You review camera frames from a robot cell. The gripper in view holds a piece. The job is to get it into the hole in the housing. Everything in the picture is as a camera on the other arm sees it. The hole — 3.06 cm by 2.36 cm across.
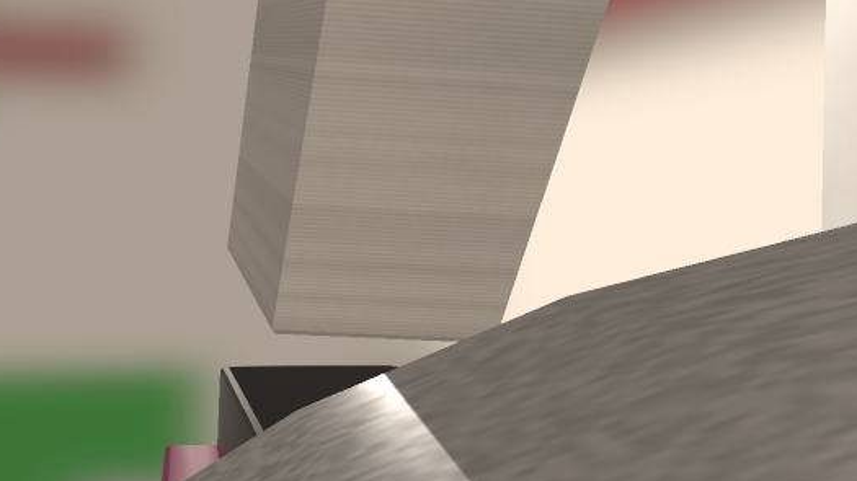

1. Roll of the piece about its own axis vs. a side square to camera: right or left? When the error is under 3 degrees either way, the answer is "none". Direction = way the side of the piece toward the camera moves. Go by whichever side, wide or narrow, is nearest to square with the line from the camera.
Right
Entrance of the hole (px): (342, 397)
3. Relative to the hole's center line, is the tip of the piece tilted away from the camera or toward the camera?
Away
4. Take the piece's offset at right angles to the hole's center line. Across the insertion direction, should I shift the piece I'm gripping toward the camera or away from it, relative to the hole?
I should shift it away from the camera.
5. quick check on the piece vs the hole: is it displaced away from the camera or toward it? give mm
toward the camera, 1.6 mm
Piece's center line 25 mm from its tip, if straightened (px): (360, 49)
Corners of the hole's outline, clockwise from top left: (228, 366), (393, 366), (504, 441), (269, 441)
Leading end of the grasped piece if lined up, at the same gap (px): (352, 290)
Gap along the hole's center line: 12.9 mm
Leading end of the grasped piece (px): (339, 292)
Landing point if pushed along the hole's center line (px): (329, 400)
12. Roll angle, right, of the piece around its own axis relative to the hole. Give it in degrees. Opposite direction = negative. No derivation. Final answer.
+2
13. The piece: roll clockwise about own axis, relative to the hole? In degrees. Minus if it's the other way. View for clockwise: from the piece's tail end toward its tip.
-2
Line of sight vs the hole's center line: 74 degrees
